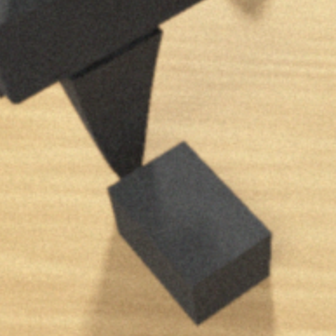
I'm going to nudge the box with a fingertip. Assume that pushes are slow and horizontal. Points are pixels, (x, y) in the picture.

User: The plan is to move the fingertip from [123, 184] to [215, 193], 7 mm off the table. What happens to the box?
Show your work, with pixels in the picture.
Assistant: In the picture, it goes mostly right.
The center of mass is at [190, 233]. Projected to the push's height, it's at [192, 247].
The push's line passes above the center of mass.
Pushing right, above the center of mass, turns it clockwise.
Answer: It slides, and turns clockwise by about 25° (seen from above).
